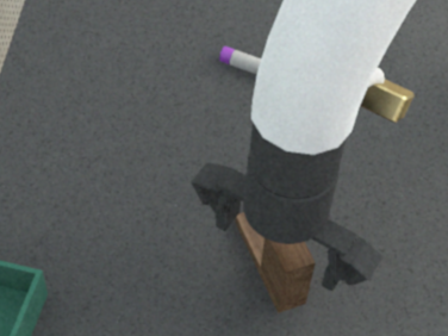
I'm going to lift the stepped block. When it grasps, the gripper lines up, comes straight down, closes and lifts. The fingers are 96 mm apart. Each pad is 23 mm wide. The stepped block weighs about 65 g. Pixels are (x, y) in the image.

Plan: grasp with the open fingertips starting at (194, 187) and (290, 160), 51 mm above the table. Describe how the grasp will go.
The fingers miss it, and close on air.
